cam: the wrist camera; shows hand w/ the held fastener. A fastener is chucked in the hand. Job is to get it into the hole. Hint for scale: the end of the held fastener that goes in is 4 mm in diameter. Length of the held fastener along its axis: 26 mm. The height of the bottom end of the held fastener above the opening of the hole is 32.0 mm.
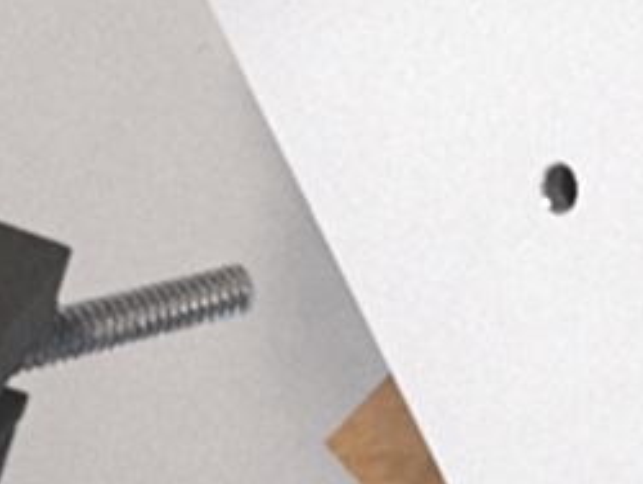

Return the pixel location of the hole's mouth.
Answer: (558, 188)
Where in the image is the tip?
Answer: (242, 288)
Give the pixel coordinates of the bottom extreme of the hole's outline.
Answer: (562, 212)
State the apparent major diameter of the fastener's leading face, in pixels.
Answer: 52 px
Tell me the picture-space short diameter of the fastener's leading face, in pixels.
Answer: 24 px
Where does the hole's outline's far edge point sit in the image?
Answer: (541, 191)
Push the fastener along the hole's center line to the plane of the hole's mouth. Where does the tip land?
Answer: (556, 225)
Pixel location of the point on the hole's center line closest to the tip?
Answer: (245, 244)
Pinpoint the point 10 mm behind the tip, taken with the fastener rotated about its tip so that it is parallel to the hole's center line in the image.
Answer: (116, 314)
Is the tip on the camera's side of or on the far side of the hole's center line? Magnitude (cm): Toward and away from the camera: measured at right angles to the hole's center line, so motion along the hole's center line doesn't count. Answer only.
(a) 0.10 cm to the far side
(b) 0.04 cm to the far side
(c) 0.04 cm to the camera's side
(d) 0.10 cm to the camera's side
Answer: a
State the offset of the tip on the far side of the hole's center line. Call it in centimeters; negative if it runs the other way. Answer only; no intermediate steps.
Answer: 0.10
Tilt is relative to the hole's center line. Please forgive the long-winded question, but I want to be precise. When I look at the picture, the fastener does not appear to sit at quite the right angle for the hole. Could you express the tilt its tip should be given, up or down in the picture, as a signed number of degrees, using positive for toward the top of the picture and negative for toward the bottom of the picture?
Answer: -3°
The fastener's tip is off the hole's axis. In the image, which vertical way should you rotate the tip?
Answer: Down
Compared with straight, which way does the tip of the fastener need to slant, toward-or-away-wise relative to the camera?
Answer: Away from the camera
